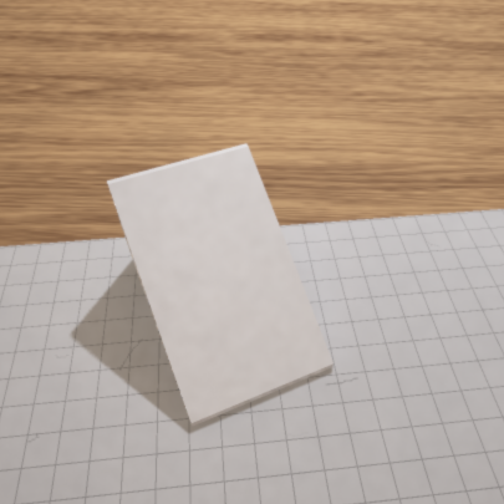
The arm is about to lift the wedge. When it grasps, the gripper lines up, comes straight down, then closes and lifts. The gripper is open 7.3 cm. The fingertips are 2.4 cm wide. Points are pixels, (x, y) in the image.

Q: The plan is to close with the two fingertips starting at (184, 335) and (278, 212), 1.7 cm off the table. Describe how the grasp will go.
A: A finger hits the wedge on the way in.
